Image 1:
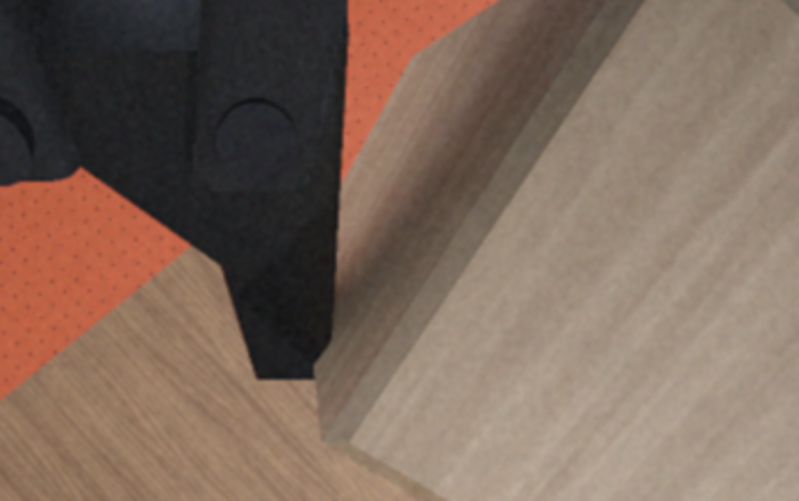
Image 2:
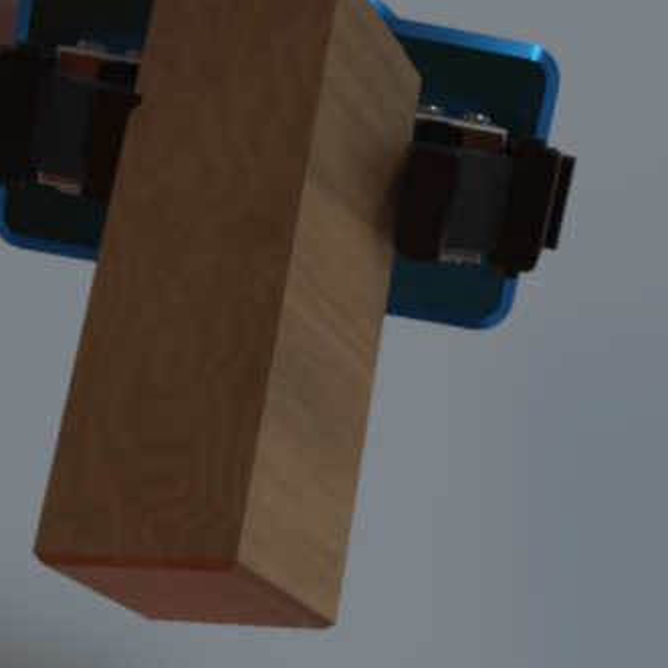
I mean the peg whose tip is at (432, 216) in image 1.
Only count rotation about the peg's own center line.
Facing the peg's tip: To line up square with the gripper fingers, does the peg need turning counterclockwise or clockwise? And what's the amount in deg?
31° clockwise
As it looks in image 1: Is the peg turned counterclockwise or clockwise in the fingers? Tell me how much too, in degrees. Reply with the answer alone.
31° clockwise
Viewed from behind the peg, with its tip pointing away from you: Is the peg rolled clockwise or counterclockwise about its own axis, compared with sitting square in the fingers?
Clockwise
